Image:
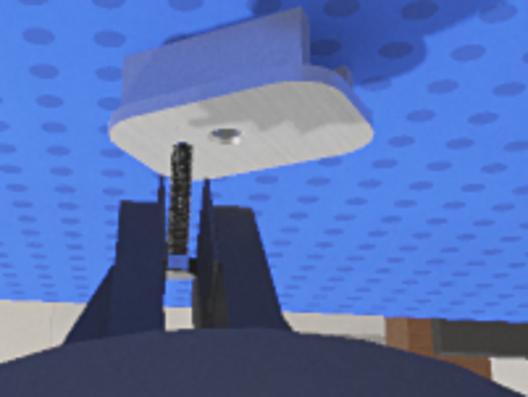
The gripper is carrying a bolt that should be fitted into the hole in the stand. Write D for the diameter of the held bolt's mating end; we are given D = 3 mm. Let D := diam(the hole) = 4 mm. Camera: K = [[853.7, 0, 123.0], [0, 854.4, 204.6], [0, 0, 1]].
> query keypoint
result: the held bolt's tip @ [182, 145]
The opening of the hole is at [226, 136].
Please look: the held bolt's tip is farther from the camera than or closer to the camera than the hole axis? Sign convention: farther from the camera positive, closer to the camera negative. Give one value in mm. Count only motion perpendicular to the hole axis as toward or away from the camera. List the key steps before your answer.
Tip at [182, 145], hole at [226, 136]
Gap along the axis ≈ 3.1 mm
Pushed straight in, it lands at [183, 124]
Its miss has a component of 12.0 px closer to the camera
Scale that way ≈ 3.16 px/mm
Offset = 12.0 / 3.16 = 3.8 mm
Answer: -3.8
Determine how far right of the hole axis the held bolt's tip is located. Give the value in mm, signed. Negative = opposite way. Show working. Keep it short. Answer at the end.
Tip at [182, 145], hole at [226, 136]
Gap along the axis ≈ 3.1 mm
Pushed straight in, it lands at [183, 124]
Its miss has a component of 43.3 px left
Scale that way ≈ 7.47 px/mm
Offset = 43.3 / 7.47 = 5.8 mm
Answer: -5.8
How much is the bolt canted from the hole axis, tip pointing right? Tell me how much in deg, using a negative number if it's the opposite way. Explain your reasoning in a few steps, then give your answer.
Tip at [182, 145]
10 mm back along its center line: [179, 217]
If it were straight, that would be at [181, 217]
The difference has a component of 1.9 px left
At about 7.86 px/mm, that's 1.9 / 7.86 = 0.2 mm
Its tail end leans asin(0.2 / 10) = 1° that way, so its tip points right
Answer: 1
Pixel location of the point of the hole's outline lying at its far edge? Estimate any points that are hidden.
[225, 142]
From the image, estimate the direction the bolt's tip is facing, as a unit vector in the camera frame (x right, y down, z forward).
[0.07, -0.94, 0.33]
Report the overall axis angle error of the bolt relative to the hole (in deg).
1°
